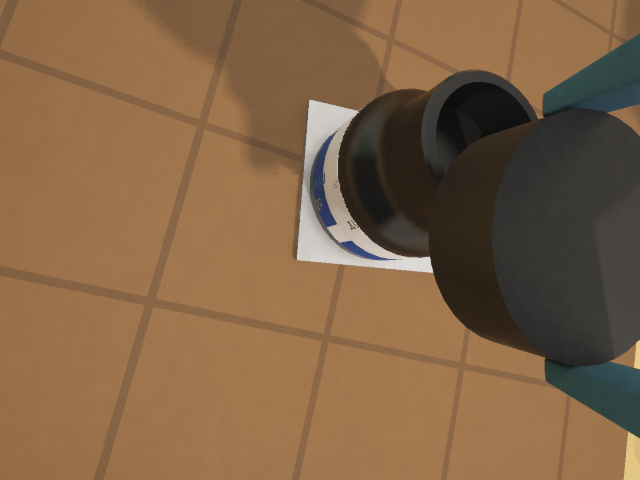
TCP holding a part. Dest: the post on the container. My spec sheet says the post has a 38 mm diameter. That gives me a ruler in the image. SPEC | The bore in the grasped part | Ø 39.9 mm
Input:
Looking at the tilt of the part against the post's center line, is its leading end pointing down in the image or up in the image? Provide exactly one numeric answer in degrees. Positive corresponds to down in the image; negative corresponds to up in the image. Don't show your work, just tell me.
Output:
-4.5
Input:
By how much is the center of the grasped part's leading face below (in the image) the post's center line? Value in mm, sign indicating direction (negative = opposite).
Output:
22
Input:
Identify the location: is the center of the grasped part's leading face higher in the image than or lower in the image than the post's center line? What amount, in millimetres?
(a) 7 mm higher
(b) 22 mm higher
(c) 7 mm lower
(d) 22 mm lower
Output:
d
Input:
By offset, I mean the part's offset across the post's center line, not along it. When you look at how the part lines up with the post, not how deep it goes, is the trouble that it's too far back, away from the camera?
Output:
No
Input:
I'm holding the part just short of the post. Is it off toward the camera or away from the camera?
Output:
It's off toward the camera.
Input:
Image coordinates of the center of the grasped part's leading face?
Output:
(516, 237)
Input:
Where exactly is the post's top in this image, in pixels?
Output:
(489, 144)
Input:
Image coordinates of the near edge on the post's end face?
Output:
(429, 157)
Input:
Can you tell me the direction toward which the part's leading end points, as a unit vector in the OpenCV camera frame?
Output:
[-0.36, 0.00, 0.93]
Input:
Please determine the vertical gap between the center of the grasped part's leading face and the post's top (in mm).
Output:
13 mm
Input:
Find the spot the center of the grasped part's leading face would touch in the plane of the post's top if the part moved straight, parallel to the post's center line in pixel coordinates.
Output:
(472, 242)
